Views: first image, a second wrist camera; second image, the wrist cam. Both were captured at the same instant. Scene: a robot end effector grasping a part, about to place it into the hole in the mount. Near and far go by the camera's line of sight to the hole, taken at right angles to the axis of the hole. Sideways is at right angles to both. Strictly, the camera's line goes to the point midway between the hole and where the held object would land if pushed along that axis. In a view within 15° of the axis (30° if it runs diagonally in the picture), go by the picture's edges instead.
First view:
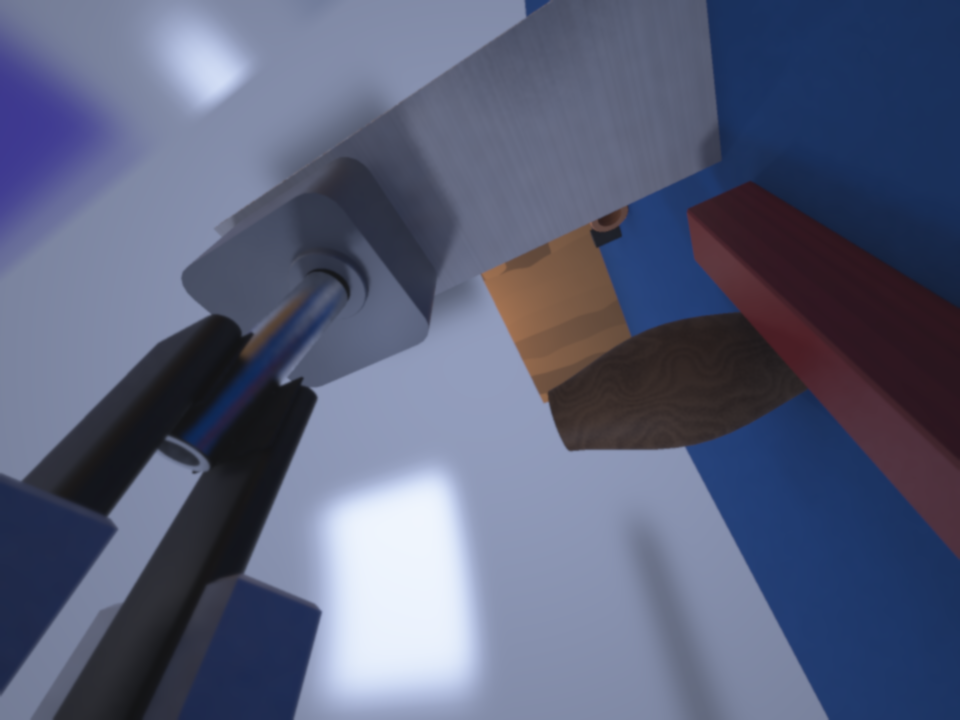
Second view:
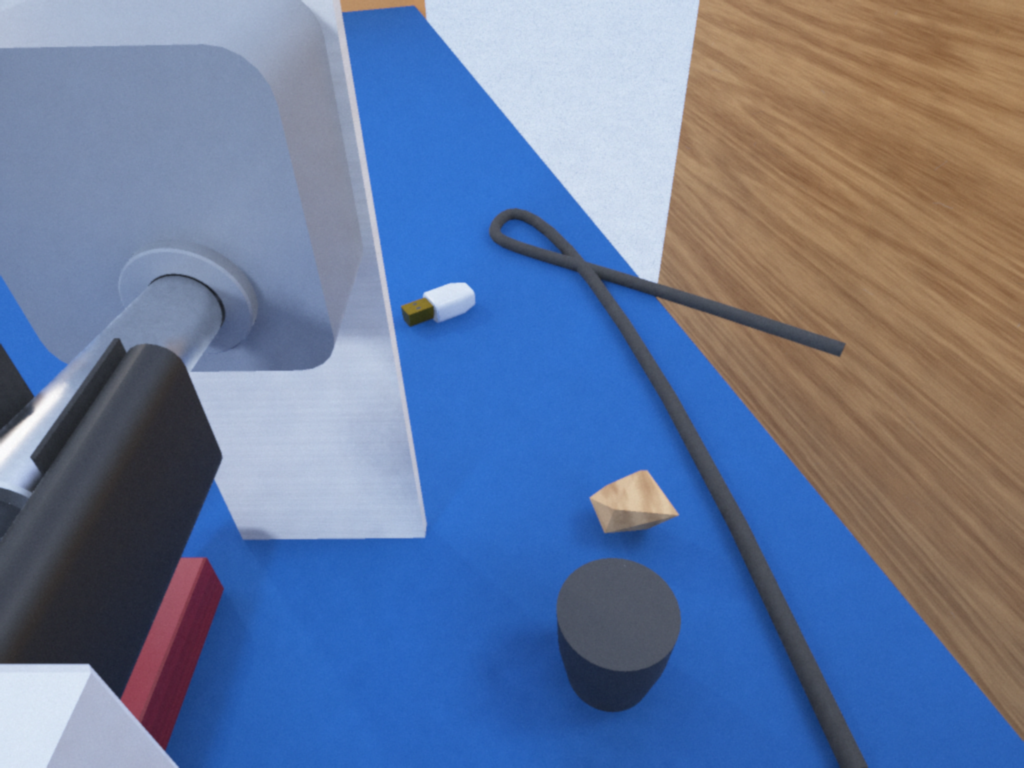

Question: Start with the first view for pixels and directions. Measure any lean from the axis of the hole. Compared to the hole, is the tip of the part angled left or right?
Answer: Right.
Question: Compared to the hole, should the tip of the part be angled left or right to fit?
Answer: Left.
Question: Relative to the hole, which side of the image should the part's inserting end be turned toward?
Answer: Left
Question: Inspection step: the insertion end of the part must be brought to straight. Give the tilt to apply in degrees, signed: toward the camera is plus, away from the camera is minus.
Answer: -9°
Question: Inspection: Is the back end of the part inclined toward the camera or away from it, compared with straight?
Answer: The back end is inclined 9° away from the camera.
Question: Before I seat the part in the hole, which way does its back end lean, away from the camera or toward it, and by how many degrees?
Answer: Away from the camera, by 9 degrees.
